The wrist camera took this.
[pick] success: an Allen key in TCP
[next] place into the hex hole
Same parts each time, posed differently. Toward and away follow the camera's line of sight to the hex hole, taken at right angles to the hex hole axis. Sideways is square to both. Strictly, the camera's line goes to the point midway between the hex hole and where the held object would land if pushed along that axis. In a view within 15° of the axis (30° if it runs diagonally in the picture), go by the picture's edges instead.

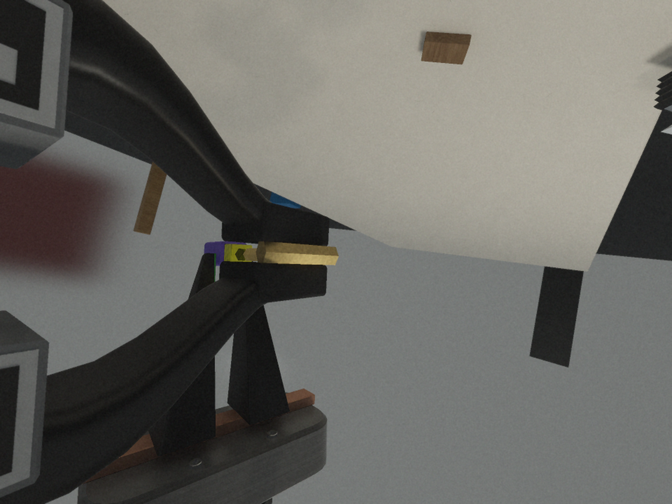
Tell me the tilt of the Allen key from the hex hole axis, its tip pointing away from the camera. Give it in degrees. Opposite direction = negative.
2
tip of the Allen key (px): [249, 254]
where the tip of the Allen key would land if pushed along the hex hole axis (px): [241, 254]
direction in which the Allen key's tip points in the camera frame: [-0.62, 0.00, 0.78]

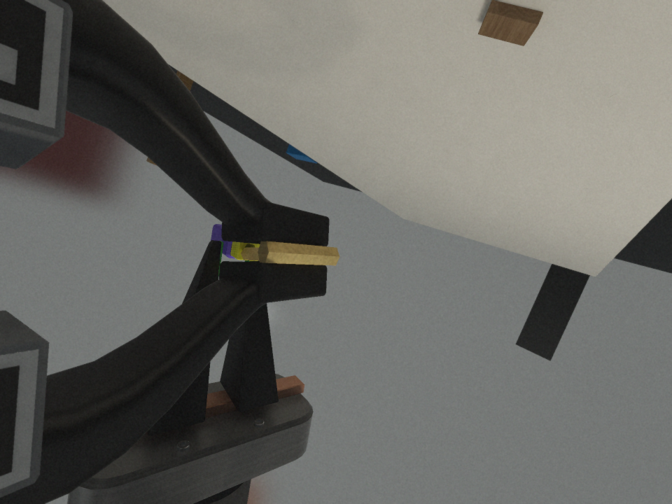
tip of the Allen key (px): [247, 253]
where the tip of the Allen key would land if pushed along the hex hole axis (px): [246, 253]
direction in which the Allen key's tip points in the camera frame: [-0.64, -0.01, 0.77]

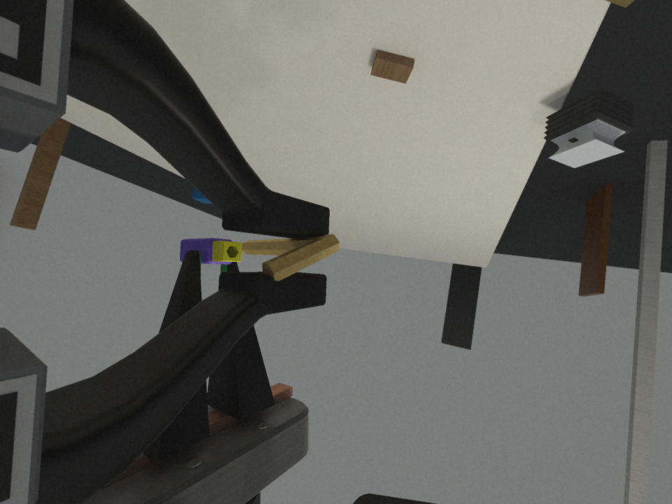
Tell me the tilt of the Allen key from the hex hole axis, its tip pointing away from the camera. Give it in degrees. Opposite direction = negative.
14
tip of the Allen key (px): [247, 247]
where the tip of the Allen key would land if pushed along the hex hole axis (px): [231, 247]
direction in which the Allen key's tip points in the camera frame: [-0.64, -0.01, 0.77]

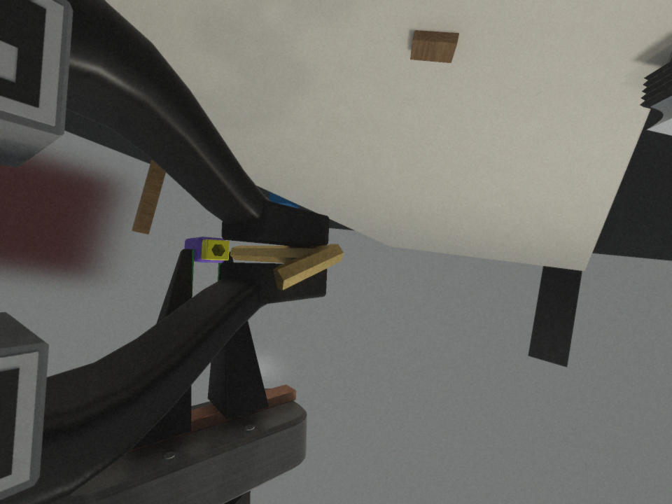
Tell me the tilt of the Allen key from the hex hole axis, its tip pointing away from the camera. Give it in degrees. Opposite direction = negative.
-7
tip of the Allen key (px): [236, 252]
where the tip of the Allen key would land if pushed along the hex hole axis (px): [222, 252]
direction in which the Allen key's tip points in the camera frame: [-0.73, -0.01, 0.69]

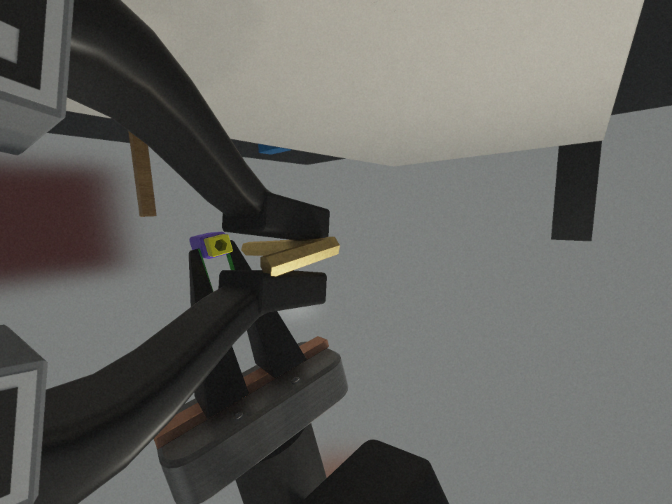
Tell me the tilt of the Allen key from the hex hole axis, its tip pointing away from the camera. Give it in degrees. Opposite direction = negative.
-2
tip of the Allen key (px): [247, 248]
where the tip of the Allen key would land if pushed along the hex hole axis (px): [228, 247]
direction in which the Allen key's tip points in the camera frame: [-0.64, -0.01, 0.77]

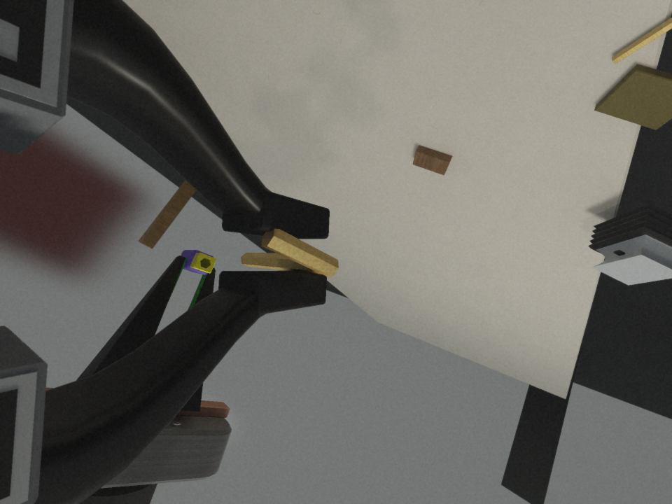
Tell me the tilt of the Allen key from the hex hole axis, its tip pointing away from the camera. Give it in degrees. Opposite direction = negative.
0
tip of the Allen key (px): [246, 259]
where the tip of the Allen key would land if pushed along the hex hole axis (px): [207, 257]
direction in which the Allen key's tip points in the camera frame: [-0.64, -0.01, 0.77]

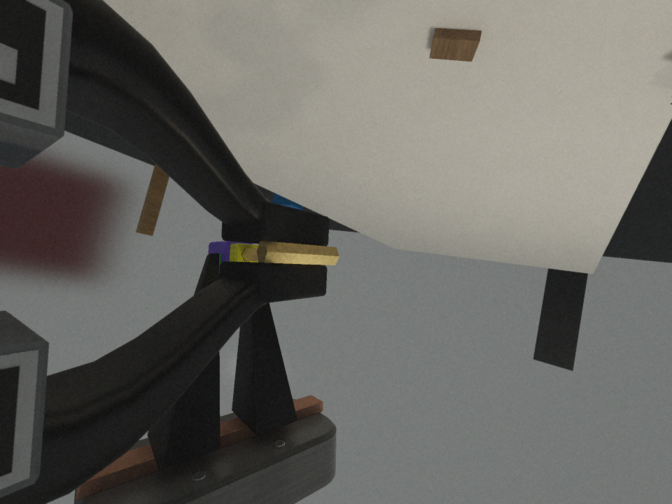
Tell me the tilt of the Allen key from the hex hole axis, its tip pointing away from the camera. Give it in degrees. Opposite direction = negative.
0
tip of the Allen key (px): [248, 254]
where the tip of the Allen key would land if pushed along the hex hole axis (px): [248, 254]
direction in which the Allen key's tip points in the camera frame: [-0.63, 0.00, 0.78]

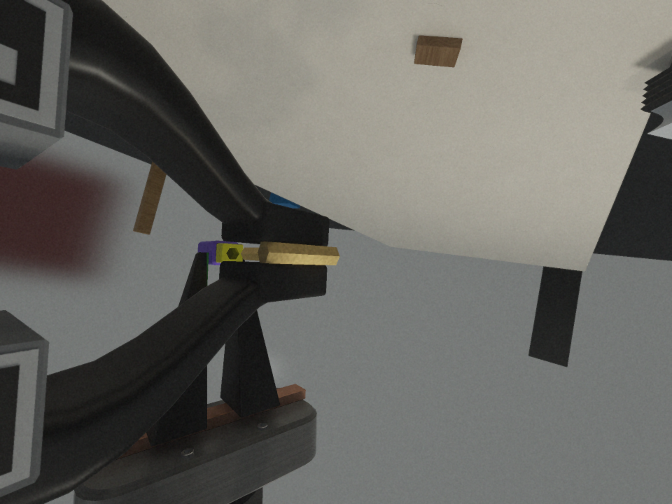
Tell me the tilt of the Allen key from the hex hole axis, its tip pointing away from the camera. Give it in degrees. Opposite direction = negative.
0
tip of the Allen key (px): [247, 253]
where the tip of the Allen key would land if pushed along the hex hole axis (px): [232, 253]
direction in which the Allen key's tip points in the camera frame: [-0.64, -0.01, 0.77]
